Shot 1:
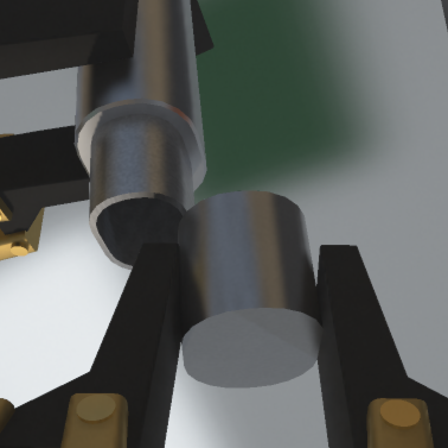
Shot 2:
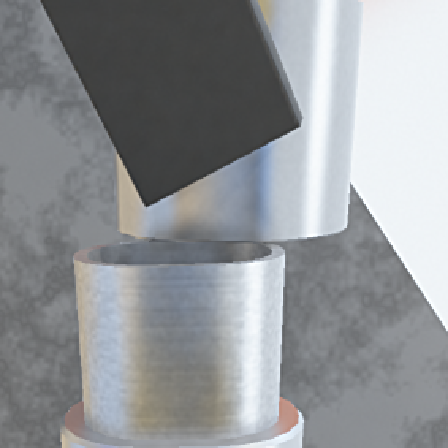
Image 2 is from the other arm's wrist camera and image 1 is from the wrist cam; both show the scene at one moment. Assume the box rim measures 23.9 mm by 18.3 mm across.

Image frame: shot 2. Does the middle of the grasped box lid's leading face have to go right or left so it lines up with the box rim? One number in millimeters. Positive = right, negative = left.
-6
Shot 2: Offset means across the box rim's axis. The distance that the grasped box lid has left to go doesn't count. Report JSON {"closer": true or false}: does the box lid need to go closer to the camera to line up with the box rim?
{"closer": true}
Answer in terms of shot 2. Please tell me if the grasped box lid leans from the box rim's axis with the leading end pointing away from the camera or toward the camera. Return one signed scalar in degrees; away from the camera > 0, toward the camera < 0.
1.3
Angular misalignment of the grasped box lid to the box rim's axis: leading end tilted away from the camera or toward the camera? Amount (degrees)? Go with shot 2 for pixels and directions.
Away, 1.3°
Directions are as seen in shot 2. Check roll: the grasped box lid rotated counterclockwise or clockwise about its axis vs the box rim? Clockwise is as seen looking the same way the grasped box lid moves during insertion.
Clockwise
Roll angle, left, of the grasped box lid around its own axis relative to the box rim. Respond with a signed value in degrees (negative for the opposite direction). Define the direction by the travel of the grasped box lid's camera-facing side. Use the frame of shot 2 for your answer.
10.9
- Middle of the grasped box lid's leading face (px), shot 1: (241, 241)
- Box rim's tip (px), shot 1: (145, 235)
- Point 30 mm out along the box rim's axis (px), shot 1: (150, 380)
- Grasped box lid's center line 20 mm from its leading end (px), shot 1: (250, 331)
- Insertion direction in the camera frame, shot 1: [-0.09, -0.85, 0.52]
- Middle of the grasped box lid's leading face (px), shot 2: (230, 226)
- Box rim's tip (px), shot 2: (179, 252)
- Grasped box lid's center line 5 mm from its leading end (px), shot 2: (231, 185)
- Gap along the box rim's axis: 0 mm
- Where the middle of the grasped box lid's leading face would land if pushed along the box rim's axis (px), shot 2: (230, 230)
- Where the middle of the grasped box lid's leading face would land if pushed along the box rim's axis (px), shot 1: (241, 239)
